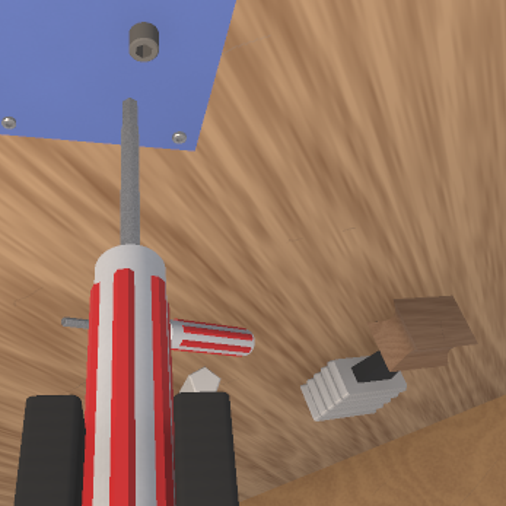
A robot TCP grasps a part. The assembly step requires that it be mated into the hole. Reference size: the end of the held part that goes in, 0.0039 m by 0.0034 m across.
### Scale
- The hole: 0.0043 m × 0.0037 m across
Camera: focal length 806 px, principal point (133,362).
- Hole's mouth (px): (143,51)
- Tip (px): (130,104)
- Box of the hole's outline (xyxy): [135, 44, 152, 57]
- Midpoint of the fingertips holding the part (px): (130,438)
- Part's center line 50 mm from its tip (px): (130,249)
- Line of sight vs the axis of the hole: 42°
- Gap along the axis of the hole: 16 mm
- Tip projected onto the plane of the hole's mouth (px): (130,53)
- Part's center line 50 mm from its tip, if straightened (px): (128,288)
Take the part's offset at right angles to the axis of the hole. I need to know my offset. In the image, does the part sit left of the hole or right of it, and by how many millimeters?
Left of it, 3 mm
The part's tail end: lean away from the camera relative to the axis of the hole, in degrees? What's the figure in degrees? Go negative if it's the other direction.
-14
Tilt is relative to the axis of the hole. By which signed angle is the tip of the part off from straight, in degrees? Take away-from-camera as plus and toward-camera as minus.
+14°
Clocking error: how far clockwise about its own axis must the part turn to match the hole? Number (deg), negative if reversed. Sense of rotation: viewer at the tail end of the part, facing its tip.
9
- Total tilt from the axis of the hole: 14°
